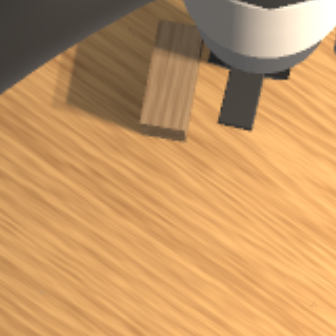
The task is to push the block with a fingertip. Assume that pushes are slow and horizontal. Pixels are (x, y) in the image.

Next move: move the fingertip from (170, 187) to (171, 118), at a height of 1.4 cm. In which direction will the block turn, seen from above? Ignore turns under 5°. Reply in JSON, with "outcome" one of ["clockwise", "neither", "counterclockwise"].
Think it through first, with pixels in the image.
In the image, it goes mostly up.
The center of mass is at (172, 81).
The push's line passes through the center of mass.
Pushing up, through the center of mass, slides it with almost no turn.
Answer: {"outcome": "neither"}
